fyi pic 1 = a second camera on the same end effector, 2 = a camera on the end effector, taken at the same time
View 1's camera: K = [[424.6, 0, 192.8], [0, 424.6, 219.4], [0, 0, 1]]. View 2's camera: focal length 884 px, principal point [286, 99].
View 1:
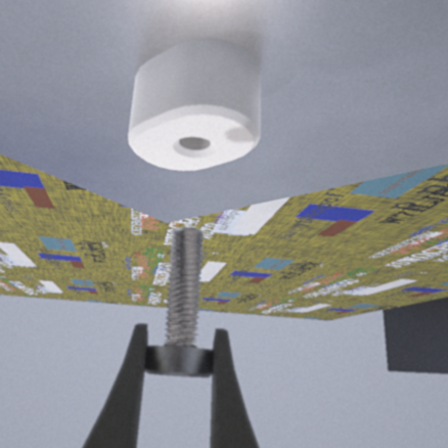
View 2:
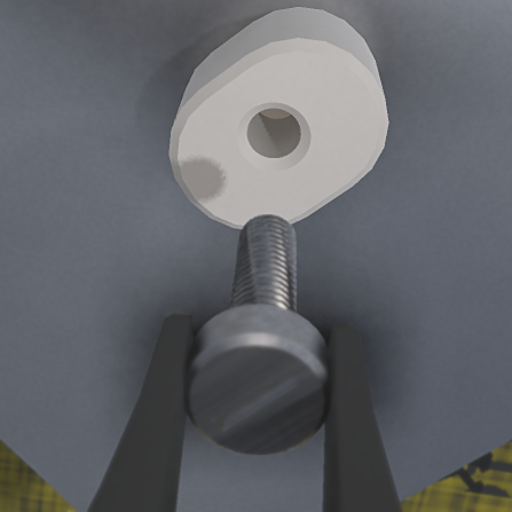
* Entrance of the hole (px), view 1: [194, 147]
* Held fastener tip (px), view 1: [188, 231]
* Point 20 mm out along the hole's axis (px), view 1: [188, 242]
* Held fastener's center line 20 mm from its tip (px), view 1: [180, 345]
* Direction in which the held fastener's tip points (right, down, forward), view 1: [0.06, -0.94, 0.32]
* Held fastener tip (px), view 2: [268, 238]
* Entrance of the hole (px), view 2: [273, 137]
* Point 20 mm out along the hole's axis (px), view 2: [268, 215]
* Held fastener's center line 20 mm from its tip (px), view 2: [259, 361]
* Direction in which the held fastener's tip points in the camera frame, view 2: [0.01, -0.35, 0.94]
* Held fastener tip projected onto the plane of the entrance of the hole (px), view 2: [273, 161]
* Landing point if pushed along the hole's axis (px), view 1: [194, 140]
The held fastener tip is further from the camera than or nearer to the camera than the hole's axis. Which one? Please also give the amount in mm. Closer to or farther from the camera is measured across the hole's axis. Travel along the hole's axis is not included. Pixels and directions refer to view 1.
Nearer, 3.2 mm
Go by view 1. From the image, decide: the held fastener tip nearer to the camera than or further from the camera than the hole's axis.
Nearer
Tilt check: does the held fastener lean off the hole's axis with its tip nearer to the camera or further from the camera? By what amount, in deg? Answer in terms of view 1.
0.0°
